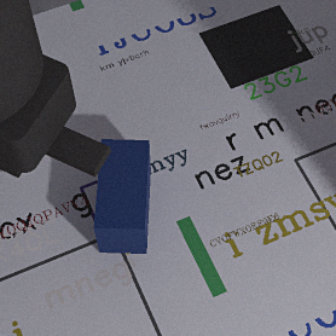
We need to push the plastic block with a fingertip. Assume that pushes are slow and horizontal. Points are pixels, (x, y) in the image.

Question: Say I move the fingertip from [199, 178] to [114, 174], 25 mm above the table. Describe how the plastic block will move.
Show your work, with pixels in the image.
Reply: In the image, it goes mostly left.
The center of mass is at [124, 196].
The push's line passes above the center of mass.
Pushing left, above the center of mass, turns it counterclockwise.
Answer: It slides, and turns counterclockwise by about 50° (seen from above).
